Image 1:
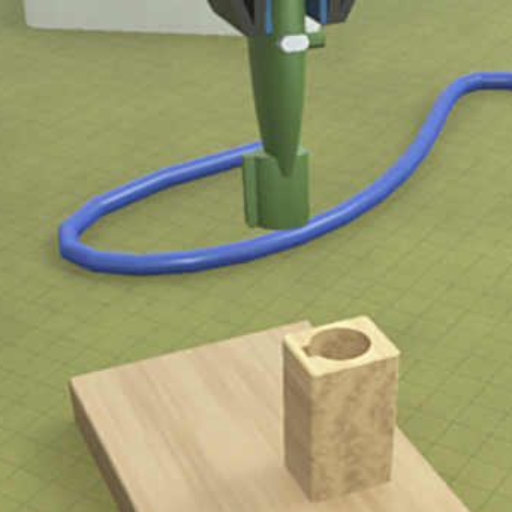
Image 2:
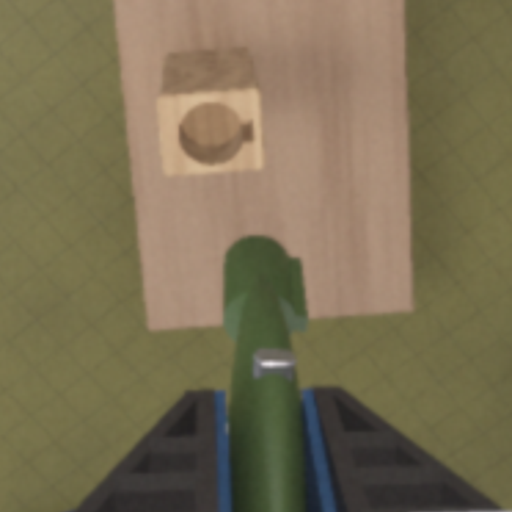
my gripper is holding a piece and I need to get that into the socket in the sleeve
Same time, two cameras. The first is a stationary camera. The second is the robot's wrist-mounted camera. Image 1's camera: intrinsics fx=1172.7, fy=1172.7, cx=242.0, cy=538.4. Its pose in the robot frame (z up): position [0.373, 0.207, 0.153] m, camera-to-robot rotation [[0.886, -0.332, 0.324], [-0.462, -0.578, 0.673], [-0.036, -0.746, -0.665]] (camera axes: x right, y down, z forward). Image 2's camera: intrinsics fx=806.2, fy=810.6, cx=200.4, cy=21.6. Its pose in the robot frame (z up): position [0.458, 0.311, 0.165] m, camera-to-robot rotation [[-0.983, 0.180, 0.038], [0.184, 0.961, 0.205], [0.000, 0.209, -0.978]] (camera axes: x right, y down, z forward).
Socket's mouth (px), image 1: (340, 343)
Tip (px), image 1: (282, 222)
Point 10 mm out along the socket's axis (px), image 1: (341, 292)
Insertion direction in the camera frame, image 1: [0.04, 0.75, 0.67]
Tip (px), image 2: (256, 260)
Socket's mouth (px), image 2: (211, 133)
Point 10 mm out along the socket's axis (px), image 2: (212, 157)
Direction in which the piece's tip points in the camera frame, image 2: [0.04, -0.38, 0.92]
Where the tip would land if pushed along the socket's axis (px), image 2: (249, 206)
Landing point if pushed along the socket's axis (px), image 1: (283, 314)

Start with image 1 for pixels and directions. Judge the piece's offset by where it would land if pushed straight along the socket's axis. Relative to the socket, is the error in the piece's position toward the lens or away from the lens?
Away from the lens

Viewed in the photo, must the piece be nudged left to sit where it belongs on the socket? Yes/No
No

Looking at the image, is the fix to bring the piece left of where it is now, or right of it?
The fix is to bring it right.

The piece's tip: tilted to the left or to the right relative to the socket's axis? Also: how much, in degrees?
Right, 1°

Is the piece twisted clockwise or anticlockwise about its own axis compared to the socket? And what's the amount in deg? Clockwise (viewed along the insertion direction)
Clockwise, 9°

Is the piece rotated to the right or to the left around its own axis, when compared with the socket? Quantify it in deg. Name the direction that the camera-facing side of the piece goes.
Left, 9°

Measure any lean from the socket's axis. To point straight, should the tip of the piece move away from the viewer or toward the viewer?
away
